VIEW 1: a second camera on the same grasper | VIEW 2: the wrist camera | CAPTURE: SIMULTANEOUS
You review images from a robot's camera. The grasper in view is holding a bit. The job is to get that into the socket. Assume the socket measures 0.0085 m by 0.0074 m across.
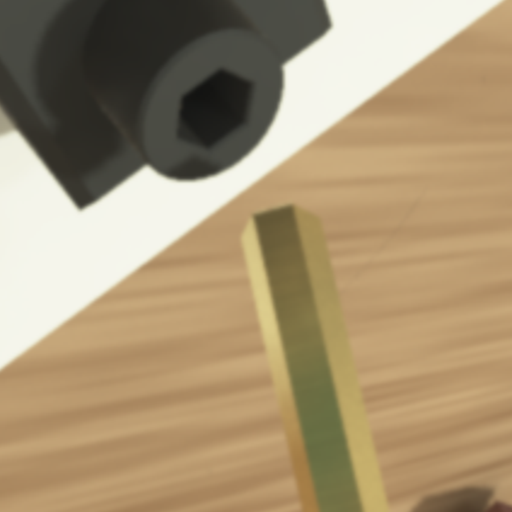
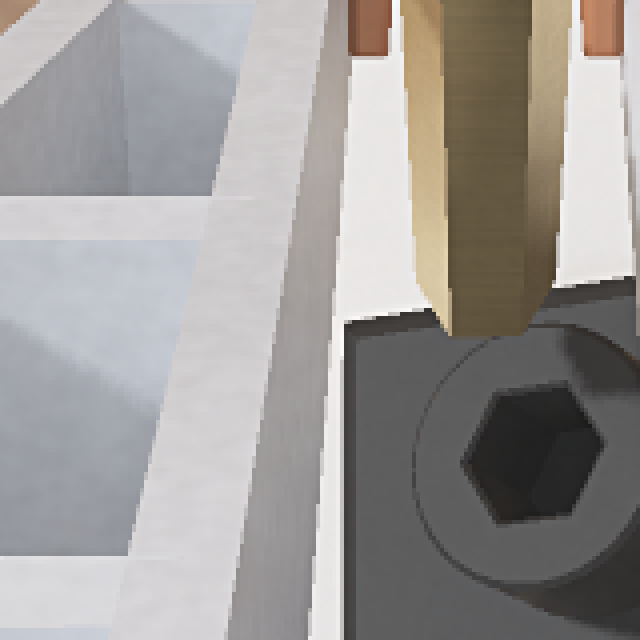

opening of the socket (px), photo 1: (215, 112)
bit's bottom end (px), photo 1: (279, 223)
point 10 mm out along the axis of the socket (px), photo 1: (276, 186)
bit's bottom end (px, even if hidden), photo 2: (486, 283)
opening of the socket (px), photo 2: (532, 453)
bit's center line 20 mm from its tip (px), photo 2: (486, 125)
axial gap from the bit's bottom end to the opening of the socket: 7.5 mm
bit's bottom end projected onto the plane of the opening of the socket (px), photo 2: (538, 318)
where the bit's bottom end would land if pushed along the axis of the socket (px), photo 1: (236, 170)

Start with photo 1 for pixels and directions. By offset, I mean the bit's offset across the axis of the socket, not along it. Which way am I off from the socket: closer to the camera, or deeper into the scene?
Deeper into the scene.

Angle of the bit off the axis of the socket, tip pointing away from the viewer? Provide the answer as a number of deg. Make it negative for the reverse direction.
-1

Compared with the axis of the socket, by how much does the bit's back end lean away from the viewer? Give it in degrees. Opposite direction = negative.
1

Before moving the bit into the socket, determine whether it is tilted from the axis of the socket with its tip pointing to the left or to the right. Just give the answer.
right

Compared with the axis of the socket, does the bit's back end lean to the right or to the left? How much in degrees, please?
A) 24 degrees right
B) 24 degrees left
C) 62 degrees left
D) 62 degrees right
B

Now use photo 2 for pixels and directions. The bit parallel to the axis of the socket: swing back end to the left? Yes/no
yes

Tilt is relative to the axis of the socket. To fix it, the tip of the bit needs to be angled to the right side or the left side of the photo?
It needs to be angled to the right side.
